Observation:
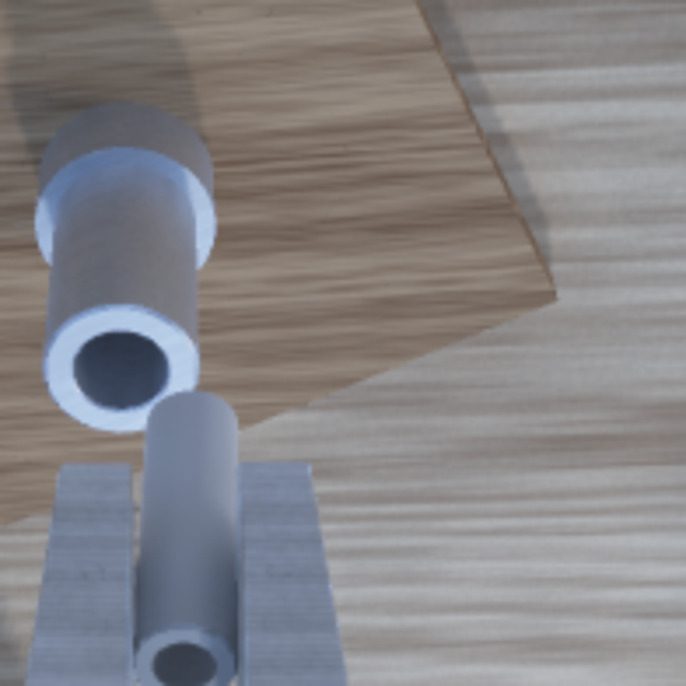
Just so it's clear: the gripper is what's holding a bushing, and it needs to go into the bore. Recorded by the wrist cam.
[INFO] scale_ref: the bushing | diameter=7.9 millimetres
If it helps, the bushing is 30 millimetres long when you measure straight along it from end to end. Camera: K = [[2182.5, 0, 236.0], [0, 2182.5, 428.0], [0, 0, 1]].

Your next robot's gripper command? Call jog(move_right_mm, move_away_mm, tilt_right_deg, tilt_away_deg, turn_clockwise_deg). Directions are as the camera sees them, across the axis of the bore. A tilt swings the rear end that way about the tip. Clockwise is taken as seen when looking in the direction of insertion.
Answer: jog(-6.5, 11.2, 2, 0, 0)
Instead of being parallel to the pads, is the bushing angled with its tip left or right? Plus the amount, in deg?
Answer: Right, 1.6°
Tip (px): (192, 427)
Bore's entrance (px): (120, 371)
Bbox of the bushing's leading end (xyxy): [145, 390, 238, 464]
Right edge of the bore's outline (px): (168, 372)
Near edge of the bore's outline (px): (120, 332)
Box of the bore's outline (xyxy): [73, 332, 168, 410]
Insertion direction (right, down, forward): [-0.02, -0.60, 0.80]
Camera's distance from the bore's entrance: 21.2 cm
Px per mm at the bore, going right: 10.3
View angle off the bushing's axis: 36.7°
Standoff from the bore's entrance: 24.0 mm
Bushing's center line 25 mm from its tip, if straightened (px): (195, 624)
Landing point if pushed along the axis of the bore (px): (190, 274)
